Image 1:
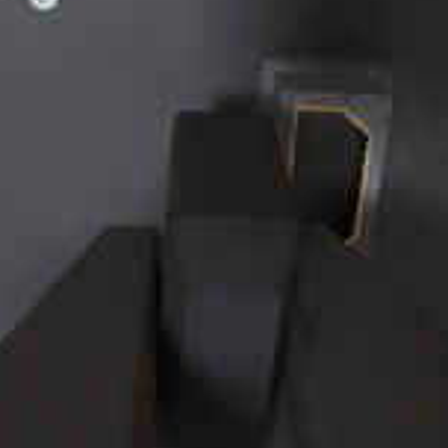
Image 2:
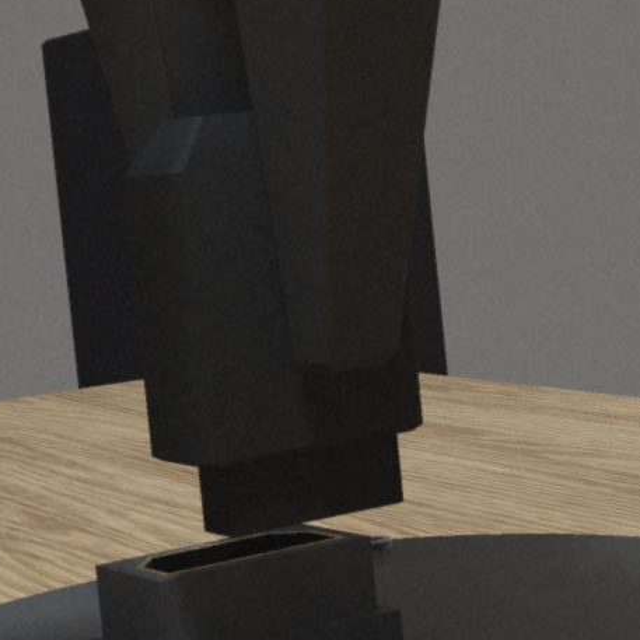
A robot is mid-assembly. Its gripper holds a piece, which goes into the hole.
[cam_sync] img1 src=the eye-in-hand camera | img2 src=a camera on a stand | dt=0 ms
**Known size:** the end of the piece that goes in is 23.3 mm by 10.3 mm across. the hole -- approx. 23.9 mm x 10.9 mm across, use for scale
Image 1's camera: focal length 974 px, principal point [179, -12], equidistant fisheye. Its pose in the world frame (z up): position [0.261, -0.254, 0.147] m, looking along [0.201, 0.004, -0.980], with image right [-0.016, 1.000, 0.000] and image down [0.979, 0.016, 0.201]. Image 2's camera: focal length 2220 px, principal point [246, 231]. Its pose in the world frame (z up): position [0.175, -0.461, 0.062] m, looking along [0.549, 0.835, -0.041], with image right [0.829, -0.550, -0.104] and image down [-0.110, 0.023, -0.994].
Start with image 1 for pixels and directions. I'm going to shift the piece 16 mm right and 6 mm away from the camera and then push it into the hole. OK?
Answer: Yes. It's already straight, so go ahead.
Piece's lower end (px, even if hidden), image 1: [213, 191]
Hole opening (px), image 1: [325, 185]
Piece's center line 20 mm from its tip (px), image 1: [217, 255]
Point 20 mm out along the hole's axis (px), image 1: [346, 244]
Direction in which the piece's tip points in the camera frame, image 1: [0.01, -0.20, 0.98]
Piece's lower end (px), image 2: [296, 515]
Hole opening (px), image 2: [232, 550]
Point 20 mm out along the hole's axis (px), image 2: [215, 389]
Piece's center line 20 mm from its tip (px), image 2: [279, 344]
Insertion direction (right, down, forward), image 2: [0.10, 0.99, 0.04]
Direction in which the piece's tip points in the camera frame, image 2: [0.10, 0.99, 0.05]
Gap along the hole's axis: 6 mm
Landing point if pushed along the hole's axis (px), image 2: [301, 567]
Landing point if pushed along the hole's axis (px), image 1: [212, 175]
